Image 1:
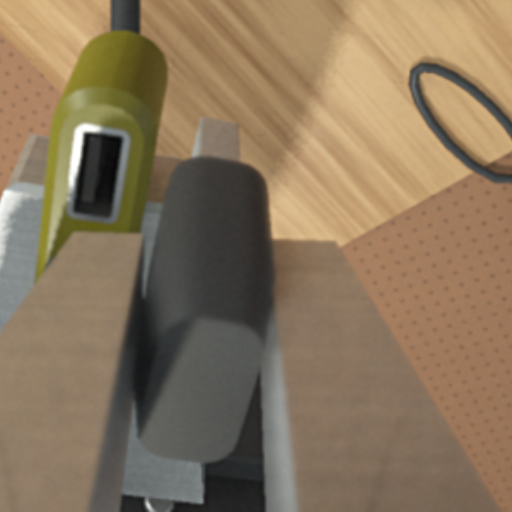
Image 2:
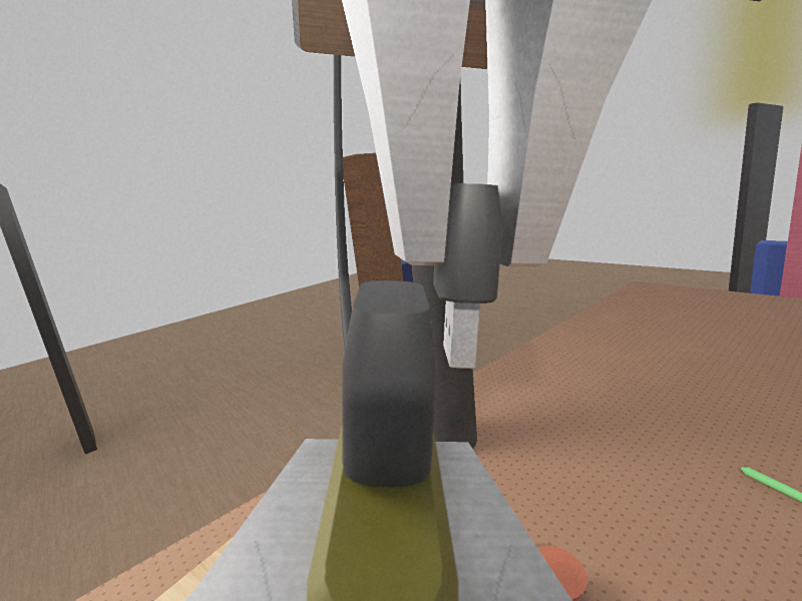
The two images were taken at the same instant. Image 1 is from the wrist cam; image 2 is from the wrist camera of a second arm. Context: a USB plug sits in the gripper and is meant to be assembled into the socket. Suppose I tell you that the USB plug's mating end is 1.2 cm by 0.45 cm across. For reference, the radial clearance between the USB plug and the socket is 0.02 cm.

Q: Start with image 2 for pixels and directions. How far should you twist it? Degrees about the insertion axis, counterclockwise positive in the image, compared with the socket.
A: +2
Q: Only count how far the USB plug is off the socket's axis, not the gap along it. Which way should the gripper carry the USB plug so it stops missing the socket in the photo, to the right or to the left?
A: It should carry it to the left.
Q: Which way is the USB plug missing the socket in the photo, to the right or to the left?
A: It's missing it to the right.
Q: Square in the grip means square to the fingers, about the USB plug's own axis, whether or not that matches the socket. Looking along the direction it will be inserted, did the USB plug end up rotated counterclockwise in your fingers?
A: No
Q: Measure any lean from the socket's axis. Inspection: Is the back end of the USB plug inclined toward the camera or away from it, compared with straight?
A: The back end is inclined 3° away from the camera.
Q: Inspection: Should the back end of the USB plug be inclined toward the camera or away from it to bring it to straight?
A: The back end should be inclined 3° toward the camera.
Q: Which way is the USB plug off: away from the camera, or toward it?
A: away
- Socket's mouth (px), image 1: (97, 175)
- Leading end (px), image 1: (209, 163)
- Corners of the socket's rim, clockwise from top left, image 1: (82, 129), (124, 135), (111, 218), (72, 212)
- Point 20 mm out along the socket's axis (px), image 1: (57, 313)
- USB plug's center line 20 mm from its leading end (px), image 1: (203, 289)
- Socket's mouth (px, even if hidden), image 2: (389, 368)
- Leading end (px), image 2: (458, 356)
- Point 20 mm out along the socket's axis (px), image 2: (392, 254)
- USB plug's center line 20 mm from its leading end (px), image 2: (465, 248)
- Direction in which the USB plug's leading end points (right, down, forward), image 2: [-0.03, 0.98, 0.19]
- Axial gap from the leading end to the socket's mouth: 0.5 mm
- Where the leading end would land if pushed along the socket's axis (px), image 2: (458, 359)
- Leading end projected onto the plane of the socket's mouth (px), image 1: (209, 160)
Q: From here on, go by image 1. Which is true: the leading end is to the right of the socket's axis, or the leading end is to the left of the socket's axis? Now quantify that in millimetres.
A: 12.7 mm right
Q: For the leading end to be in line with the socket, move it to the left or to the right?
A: Left
